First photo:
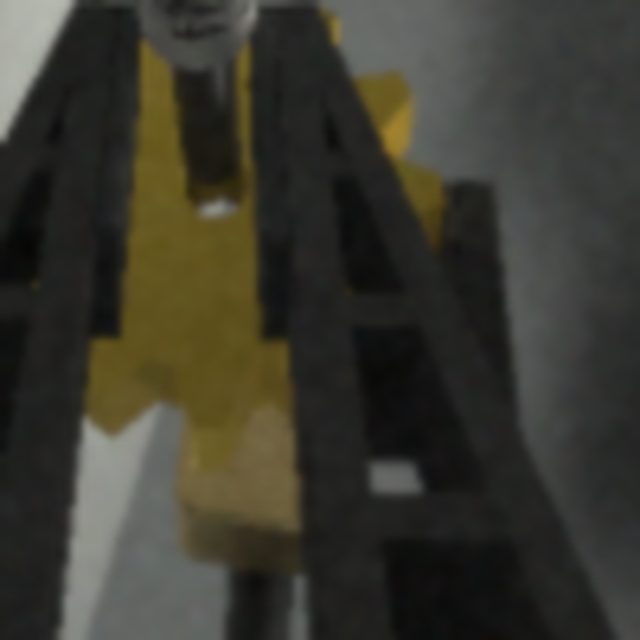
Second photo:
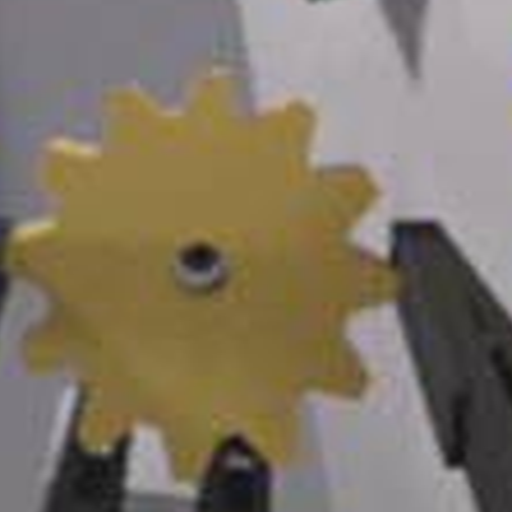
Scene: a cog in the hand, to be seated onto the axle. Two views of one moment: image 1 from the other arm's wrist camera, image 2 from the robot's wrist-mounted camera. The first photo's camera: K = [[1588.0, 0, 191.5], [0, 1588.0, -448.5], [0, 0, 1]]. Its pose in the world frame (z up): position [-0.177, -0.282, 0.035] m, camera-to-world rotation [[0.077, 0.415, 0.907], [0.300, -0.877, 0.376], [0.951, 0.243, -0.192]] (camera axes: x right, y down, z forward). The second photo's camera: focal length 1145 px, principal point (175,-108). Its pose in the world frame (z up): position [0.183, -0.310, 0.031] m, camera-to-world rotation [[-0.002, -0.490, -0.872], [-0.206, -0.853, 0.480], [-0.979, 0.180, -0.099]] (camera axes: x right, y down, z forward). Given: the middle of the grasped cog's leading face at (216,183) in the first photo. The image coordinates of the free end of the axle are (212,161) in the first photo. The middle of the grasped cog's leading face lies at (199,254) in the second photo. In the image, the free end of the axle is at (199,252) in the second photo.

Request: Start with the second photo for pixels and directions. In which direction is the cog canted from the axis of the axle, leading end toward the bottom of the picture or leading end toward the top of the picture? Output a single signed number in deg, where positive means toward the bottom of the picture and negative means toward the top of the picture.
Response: -0.2
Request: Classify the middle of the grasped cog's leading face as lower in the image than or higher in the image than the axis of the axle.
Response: higher
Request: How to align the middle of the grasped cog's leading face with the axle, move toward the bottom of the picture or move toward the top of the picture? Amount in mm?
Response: 1 mm down
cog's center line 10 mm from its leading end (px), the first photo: (220,221)
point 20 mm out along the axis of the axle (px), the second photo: (199,278)
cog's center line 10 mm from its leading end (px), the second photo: (199,267)
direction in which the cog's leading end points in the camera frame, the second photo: [0.02, 0.14, 0.99]
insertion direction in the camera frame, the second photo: [0.02, 0.14, 0.99]
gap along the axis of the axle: 8 mm
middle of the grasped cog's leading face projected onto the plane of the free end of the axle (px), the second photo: (199,245)
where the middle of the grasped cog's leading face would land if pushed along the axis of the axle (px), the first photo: (213,151)
